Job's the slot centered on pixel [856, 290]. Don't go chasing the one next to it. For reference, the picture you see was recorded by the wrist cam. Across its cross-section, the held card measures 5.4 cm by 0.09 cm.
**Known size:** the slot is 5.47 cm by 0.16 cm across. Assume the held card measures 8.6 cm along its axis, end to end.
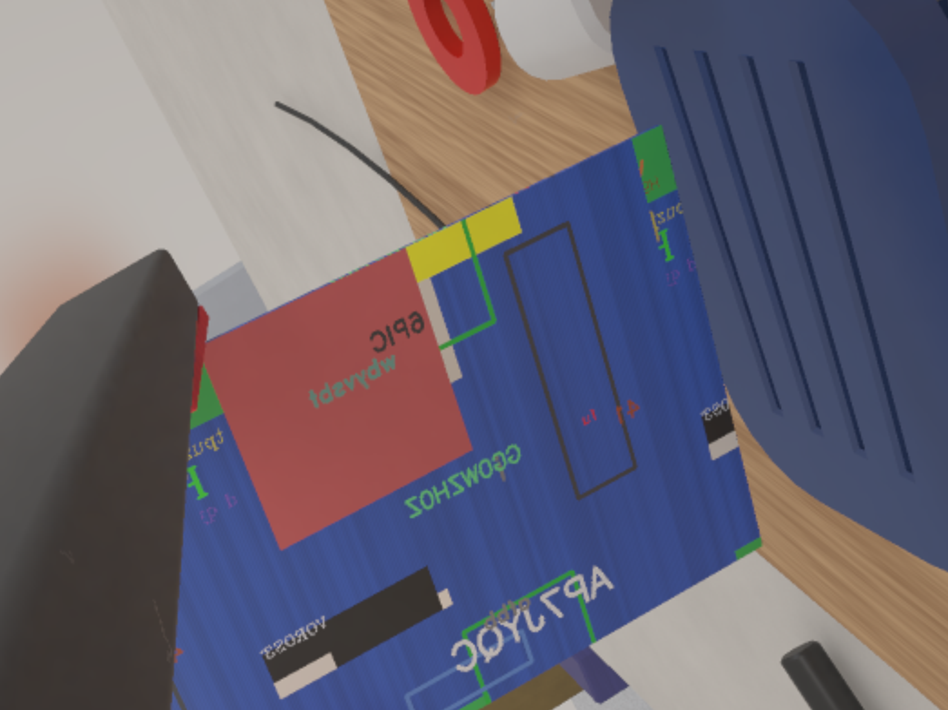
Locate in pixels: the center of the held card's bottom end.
(714, 348)

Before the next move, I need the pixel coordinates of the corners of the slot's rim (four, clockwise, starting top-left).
(793, 72), (803, 73), (910, 473), (901, 468)

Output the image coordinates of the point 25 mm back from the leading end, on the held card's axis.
(541, 440)

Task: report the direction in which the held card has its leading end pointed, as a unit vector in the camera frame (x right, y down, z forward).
[0.87, -0.46, 0.20]

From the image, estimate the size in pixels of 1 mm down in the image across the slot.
8.8

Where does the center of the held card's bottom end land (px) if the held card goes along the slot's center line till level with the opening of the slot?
(822, 281)

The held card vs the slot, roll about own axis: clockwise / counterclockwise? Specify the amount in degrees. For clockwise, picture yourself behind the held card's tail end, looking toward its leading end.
6° counterclockwise

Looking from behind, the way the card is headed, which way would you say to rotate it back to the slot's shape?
Clockwise.

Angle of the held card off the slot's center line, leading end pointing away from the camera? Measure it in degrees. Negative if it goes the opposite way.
+12

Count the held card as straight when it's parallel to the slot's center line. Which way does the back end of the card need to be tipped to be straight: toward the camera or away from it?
The back end needs to be tipped away from the camera.

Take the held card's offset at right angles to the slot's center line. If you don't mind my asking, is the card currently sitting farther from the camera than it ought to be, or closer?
farther

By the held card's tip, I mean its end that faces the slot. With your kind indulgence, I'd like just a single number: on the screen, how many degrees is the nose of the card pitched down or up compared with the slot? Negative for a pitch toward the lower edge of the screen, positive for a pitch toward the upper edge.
-4°

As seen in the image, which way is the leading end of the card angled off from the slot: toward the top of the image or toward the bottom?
bottom

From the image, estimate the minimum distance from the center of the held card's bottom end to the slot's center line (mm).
6.3
